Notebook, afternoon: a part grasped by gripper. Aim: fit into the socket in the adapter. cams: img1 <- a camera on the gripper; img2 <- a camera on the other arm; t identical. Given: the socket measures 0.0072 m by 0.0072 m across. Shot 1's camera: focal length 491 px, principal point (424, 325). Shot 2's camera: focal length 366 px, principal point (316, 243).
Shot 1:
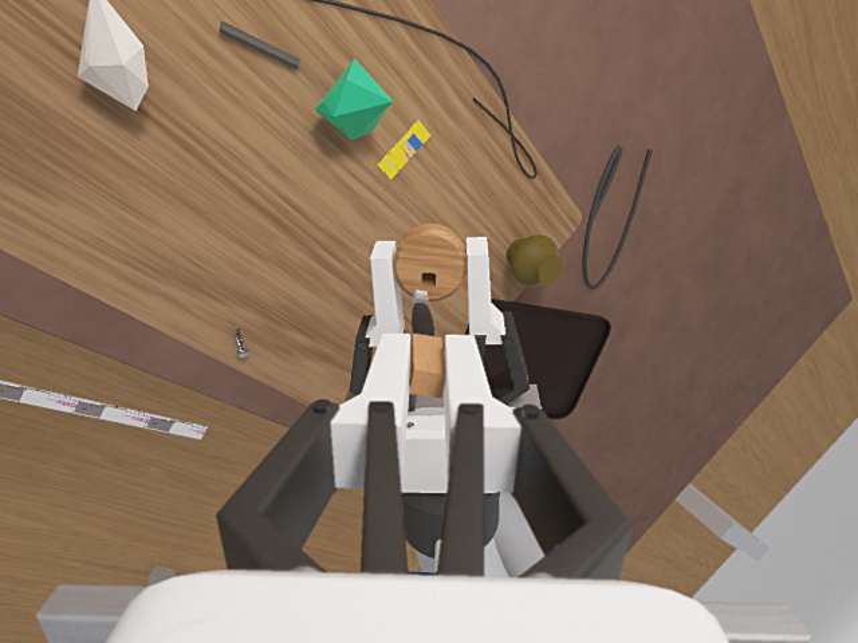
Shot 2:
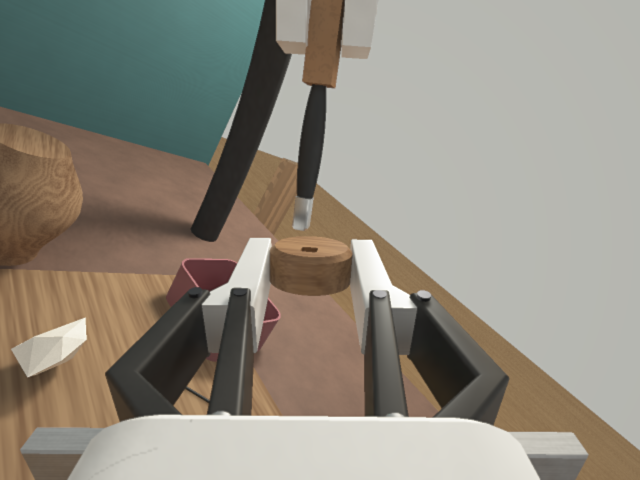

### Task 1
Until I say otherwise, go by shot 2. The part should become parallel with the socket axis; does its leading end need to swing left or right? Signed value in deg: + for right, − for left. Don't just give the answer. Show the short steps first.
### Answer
Leading end at (300, 228)
50 mm back along its center line: (317, 99)
If it were straight, that would be at (305, 98)
The difference has a component of 12.0 px right
At about 2.69 px/mm, that's 12.0 / 2.69 = 4.5 mm
Its rear end leans asin(4.5 / 50) = 5° that way, so its leading end points left
So: +5

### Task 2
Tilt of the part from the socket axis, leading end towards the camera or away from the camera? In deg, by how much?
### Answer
0°

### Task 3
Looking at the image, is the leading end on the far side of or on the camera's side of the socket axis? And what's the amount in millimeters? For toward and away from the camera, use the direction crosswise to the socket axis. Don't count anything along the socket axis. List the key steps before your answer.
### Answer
Shot 2: leading end at (300, 228), socket at (309, 249)
Shot 1: leading end at (420, 296), socket at (428, 279)
Let g be the gap along the axis, d the offset away from shot 2's camera, and s the offset to the right in shot 2
s ≈ -4.0 mm
In shot 2 it looks 8.3 mm out along the axis: 0.96 g + 0.29 d = 8.3
In shot 1 it looks 8.3 mm out along the axis: 0.31 g - 0.93 d - 0.18 s = 8.3
Solving: g = 10.1 mm, d = -4.8 mm
So: camera's side, 4.8 mm

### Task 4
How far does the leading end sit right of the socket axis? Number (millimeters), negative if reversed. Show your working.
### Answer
Leading end at (300, 228), socket at (309, 249)
Gap along the axis ≈ 10.1 mm
Pushed straight in, it lands at (299, 252)
Its miss has a component of 9.4 px left
Scale that way ≈ 2.36 px/mm
Offset = 9.4 / 2.36 = 4.0 mm
So: -4.0

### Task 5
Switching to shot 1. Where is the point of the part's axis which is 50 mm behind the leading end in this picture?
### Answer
(424, 340)

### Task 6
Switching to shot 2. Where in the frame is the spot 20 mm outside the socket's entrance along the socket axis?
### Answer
(311, 203)

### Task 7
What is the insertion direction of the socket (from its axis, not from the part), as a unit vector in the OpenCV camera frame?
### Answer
[-0.05, 0.96, 0.27]

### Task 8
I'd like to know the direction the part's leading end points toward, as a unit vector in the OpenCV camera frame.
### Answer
[-0.14, 0.95, 0.28]

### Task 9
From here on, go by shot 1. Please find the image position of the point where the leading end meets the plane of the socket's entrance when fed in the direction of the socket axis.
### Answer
(421, 289)

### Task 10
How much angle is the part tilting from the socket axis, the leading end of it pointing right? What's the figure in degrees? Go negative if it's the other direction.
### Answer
-5

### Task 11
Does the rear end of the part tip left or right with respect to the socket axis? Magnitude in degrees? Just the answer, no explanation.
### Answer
right, 5°
